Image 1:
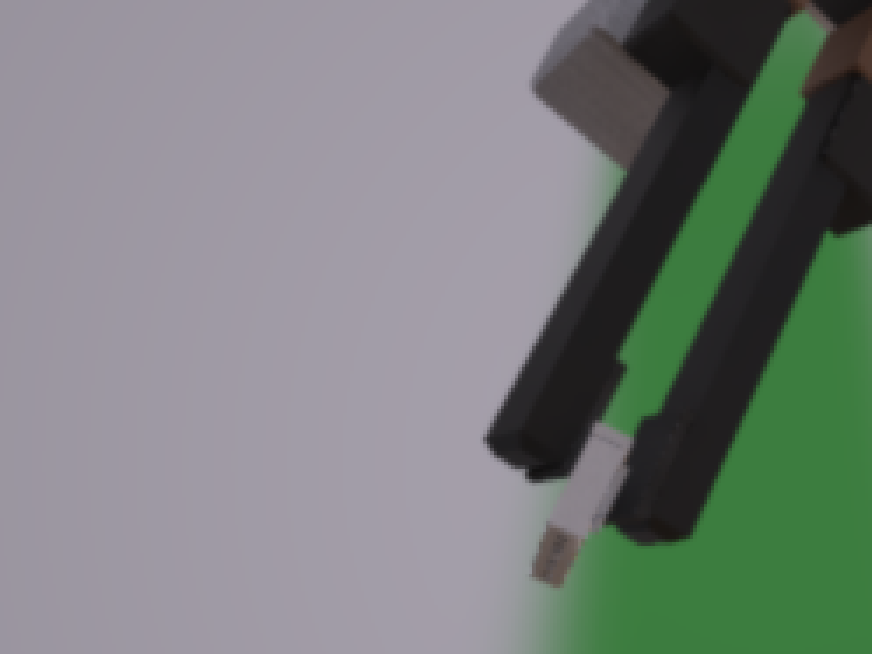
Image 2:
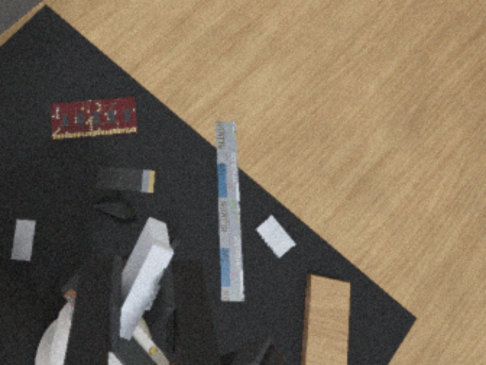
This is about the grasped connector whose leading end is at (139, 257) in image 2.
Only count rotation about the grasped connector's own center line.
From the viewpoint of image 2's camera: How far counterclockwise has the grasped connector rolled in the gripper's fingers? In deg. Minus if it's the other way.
-24
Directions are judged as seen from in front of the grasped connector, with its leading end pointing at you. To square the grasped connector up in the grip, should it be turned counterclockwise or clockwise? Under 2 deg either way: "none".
clockwise
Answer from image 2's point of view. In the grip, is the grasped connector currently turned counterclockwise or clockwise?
clockwise
